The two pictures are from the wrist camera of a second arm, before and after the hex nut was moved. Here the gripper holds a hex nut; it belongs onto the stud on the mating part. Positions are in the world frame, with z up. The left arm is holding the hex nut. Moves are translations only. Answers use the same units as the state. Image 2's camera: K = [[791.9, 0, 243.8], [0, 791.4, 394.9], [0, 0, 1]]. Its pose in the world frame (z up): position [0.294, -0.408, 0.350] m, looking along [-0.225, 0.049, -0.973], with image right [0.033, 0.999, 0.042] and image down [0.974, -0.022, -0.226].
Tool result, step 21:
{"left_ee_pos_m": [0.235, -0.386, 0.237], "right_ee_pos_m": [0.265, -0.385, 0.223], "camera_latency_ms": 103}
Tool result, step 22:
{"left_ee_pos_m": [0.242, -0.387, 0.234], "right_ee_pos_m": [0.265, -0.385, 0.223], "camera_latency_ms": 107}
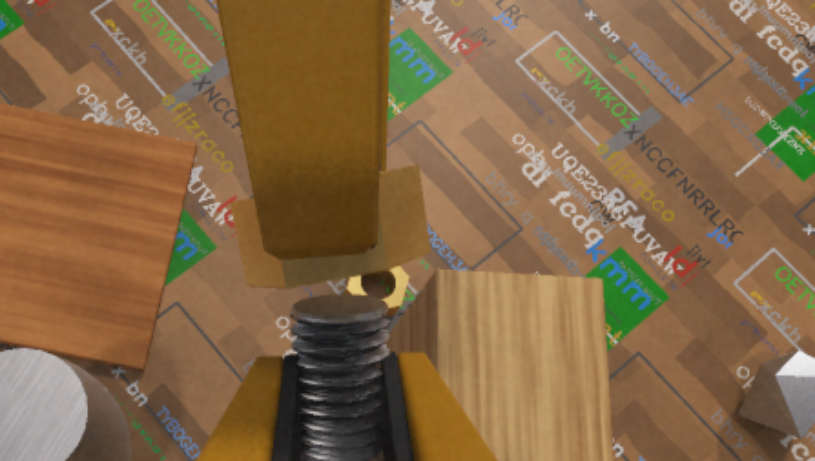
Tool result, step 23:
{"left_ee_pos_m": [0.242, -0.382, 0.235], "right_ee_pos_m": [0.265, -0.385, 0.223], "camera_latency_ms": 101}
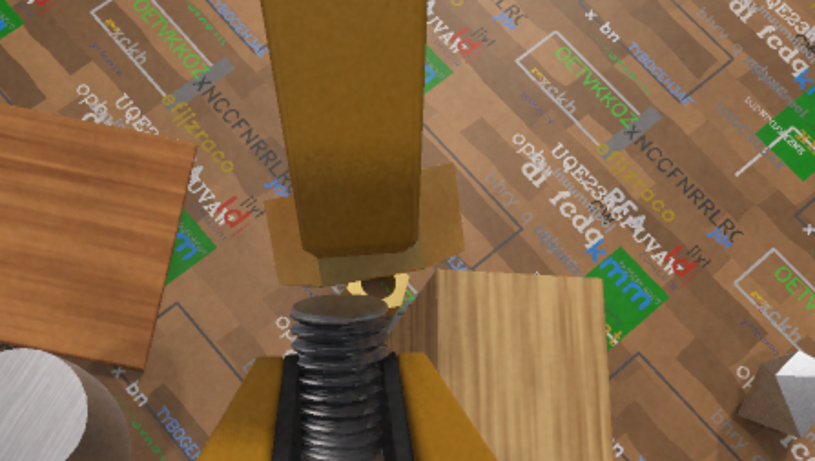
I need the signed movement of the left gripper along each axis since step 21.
[0.007, 0.004, -0.002]
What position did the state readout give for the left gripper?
[0.242, -0.382, 0.235]
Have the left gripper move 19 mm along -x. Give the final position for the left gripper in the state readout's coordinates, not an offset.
[0.223, -0.382, 0.235]
